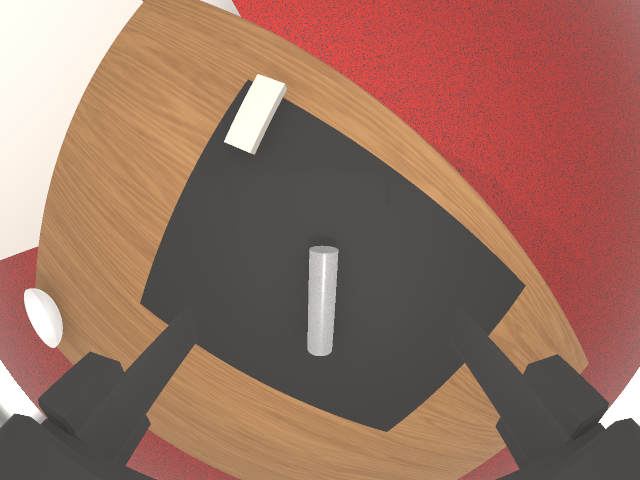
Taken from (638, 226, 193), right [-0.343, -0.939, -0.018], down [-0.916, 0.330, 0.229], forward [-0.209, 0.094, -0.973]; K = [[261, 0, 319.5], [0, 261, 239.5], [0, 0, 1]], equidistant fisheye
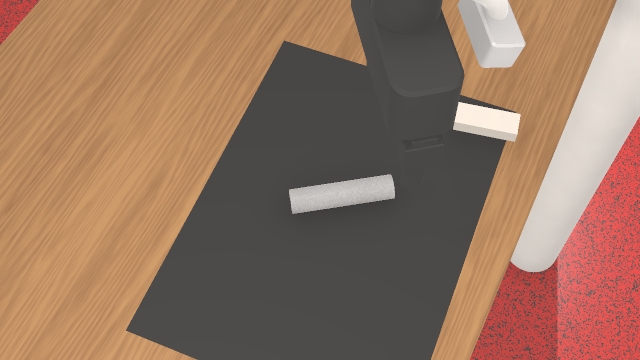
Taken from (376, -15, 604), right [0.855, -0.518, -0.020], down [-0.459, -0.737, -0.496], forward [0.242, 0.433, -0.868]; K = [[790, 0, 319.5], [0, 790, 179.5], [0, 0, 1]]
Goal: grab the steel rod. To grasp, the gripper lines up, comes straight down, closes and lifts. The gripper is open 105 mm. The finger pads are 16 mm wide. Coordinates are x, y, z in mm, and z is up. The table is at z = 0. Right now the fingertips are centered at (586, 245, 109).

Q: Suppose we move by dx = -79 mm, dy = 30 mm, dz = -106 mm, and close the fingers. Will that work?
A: Yes.

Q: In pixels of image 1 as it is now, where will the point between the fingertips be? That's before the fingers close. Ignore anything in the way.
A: (322, 345)

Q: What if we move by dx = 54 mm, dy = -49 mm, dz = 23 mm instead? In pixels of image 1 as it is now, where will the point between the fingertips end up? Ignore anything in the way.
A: (438, 133)

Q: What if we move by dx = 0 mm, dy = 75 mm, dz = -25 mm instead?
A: (195, 337)

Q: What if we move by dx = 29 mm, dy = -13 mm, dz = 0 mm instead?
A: (331, 250)

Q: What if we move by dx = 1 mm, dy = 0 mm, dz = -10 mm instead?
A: (323, 317)

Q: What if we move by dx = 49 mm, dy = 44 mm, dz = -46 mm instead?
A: (216, 229)

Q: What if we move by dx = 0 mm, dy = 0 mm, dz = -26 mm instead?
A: (324, 301)

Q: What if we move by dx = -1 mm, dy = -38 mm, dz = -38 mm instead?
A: (395, 268)

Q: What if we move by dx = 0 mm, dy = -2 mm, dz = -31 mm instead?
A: (328, 296)
